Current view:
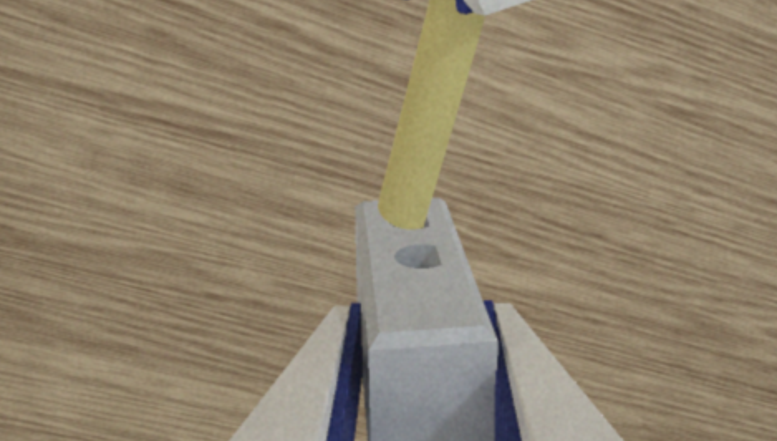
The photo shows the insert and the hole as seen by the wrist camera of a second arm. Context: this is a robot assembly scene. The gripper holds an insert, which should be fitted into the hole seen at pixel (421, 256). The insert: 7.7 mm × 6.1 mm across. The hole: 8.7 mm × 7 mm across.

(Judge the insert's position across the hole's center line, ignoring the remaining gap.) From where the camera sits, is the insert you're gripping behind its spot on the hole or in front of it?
In front

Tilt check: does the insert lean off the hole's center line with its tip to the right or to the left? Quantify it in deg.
13° left

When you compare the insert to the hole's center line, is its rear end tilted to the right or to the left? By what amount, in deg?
13° right

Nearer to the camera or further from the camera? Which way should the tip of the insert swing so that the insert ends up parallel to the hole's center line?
Nearer

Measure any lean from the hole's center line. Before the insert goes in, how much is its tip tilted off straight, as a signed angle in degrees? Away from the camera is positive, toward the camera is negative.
+18°

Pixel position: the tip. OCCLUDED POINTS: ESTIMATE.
(404, 212)

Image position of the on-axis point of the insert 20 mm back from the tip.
(438, 91)

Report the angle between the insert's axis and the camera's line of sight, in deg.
51

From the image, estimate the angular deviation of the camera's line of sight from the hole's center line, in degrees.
64

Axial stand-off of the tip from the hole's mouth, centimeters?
1.4 cm

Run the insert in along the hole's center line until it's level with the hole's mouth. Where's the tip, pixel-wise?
(405, 304)

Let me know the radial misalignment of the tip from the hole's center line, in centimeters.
1.6
